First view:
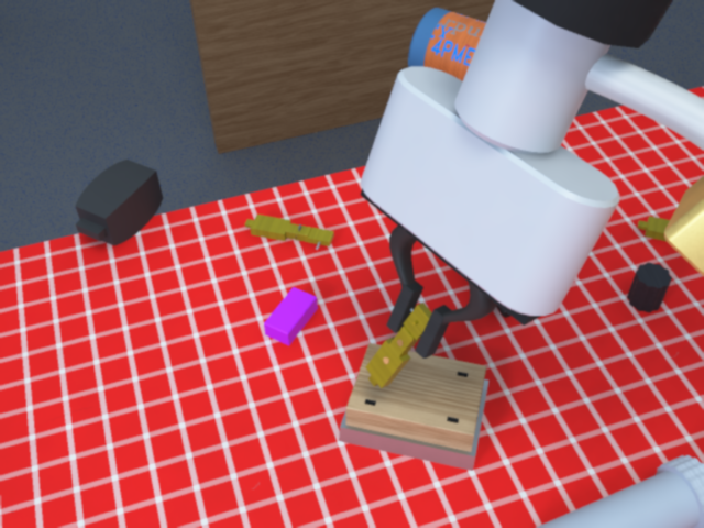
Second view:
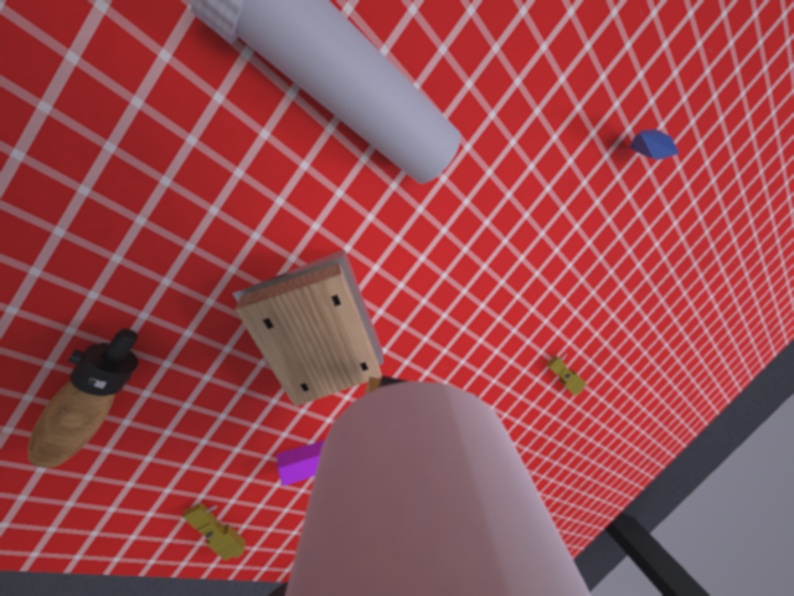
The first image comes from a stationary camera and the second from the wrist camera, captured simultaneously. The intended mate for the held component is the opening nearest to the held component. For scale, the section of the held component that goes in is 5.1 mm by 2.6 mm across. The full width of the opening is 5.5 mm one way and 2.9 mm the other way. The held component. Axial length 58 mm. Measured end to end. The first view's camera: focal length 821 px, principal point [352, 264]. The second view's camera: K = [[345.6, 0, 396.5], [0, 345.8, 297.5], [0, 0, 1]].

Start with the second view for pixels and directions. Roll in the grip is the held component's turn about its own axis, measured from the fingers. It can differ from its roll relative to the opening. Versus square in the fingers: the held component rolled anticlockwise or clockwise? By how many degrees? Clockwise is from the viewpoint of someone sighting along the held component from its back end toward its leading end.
Can't tell exactly from this view: somewhere between 14 degrees clockwise and 16 degrees anticlockwise. A closer look or another angle would help.
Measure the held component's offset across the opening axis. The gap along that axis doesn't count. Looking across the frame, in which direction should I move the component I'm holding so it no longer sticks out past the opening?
To the left.
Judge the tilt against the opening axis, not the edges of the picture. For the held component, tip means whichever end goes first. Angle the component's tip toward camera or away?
toward
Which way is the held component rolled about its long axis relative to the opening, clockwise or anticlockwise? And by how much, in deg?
Hard to tell from this view: probably between 52 degrees clockwise and 22 degrees clockwise. I'd look again from closer, or from another side.
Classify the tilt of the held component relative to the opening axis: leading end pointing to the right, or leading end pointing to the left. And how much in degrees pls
Unclear from this view: probably between 1 degree left and 31 degrees right. I'd look again from closer, or from another side.
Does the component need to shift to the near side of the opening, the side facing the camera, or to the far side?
far
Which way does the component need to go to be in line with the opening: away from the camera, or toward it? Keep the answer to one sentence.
It needs to go away from the camera.
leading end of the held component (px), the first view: [372, 382]
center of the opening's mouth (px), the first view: [370, 402]
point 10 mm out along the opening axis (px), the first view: [371, 389]
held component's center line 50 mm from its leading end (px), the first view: [418, 322]
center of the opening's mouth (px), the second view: [364, 366]
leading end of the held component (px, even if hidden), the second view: [371, 387]
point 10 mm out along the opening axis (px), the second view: [366, 379]
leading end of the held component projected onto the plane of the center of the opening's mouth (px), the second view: [367, 364]
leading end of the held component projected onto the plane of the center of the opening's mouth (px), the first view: [371, 405]
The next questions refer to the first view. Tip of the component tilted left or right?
Left
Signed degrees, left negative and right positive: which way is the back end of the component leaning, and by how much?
+23°
